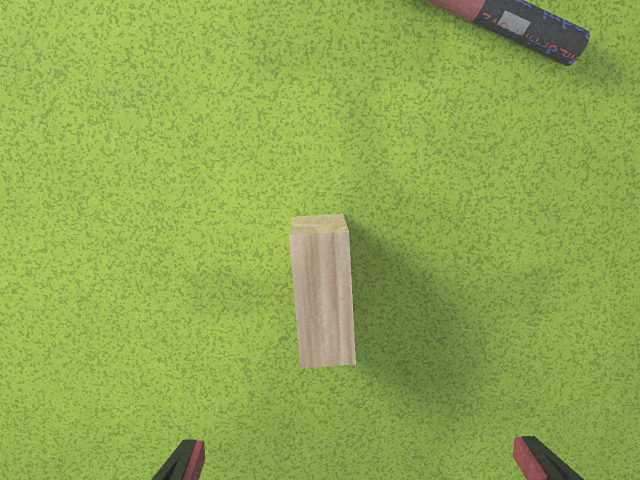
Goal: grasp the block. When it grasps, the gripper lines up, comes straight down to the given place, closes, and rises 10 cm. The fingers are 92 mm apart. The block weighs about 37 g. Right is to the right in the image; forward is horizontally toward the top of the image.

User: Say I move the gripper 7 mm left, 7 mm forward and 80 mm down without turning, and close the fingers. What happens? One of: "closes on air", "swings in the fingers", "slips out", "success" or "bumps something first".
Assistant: success

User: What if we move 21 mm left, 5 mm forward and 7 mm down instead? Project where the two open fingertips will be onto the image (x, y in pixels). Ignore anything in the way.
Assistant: [140, 421] and [437, 418]

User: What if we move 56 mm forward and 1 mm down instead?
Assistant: [193, 269] and [531, 268]

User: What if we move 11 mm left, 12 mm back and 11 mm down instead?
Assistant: [181, 458] and [462, 456]
